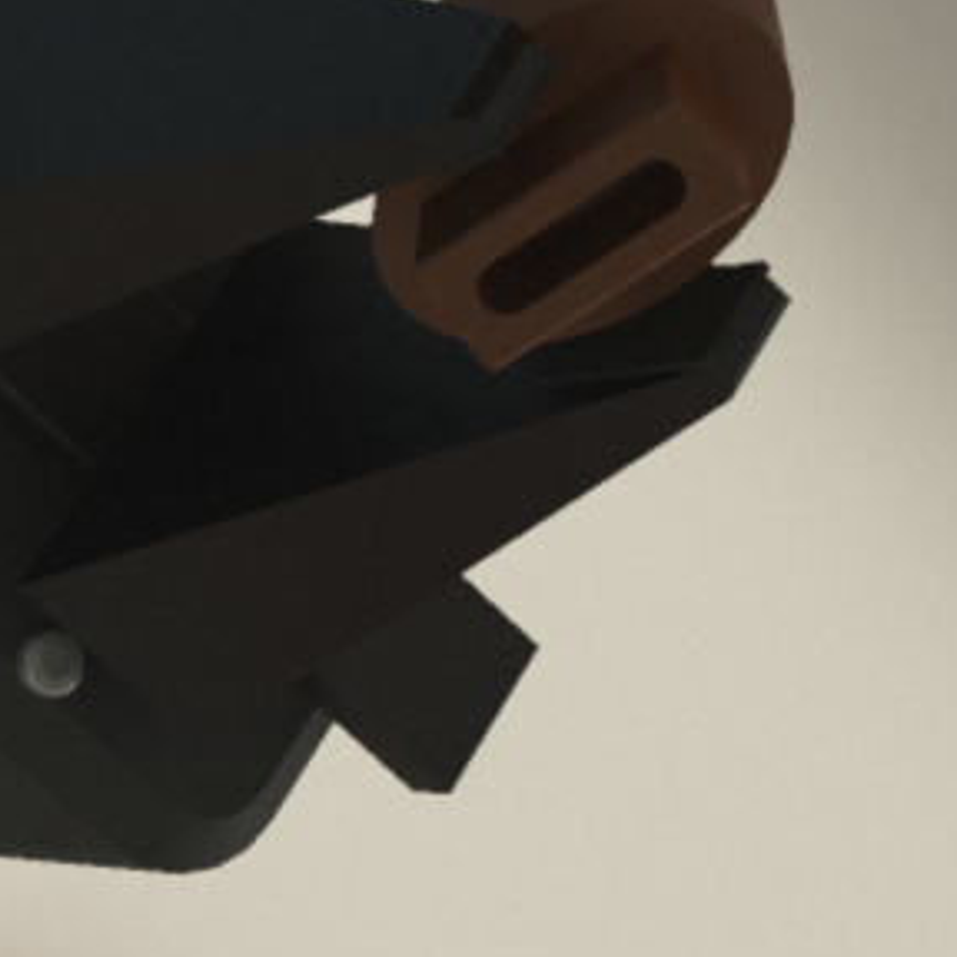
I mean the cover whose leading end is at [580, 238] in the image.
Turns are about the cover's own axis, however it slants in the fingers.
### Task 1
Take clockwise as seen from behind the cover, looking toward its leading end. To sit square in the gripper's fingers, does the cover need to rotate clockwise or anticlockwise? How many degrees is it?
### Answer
6° clockwise
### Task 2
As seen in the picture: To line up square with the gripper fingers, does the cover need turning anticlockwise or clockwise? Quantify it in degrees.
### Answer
6° anticlockwise
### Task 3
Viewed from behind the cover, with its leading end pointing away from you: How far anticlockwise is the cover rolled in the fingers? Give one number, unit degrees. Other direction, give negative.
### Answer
6
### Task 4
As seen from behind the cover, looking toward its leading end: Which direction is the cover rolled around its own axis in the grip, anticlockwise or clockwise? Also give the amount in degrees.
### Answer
6° anticlockwise
